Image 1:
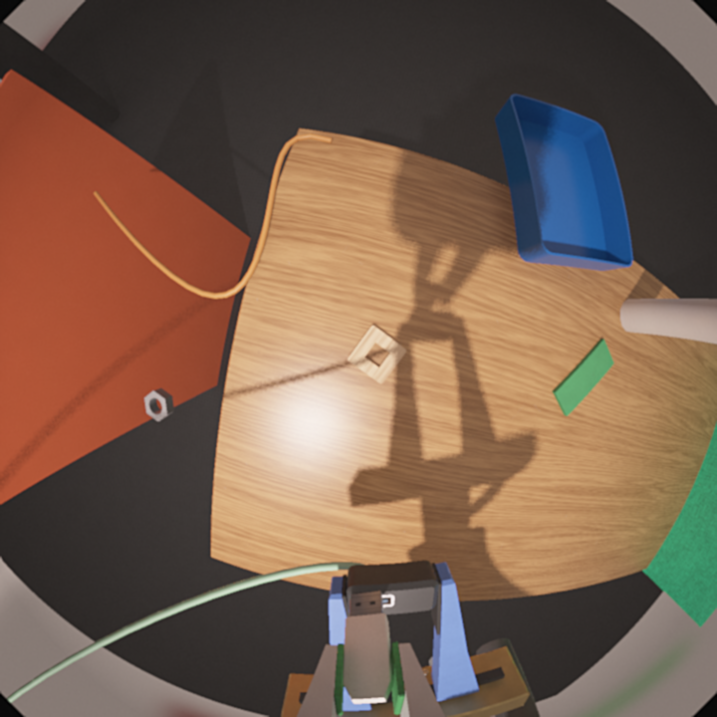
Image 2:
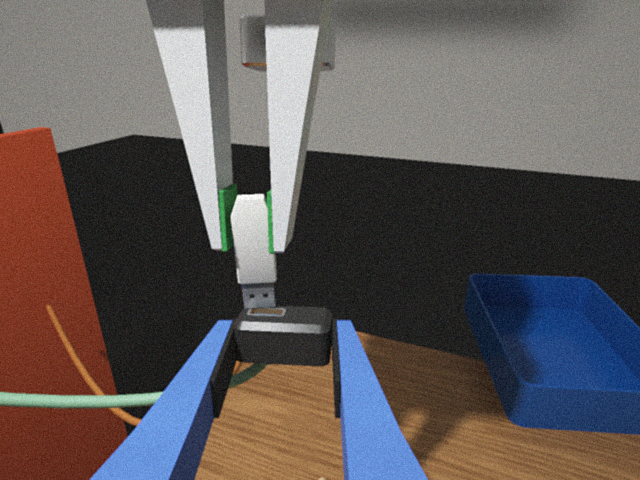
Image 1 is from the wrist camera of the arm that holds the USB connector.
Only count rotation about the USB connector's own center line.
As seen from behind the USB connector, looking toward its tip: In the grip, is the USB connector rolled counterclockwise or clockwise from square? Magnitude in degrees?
counterclockwise, 11°
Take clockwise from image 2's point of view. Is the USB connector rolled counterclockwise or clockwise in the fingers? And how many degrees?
counterclockwise, 11°
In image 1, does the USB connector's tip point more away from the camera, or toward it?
away
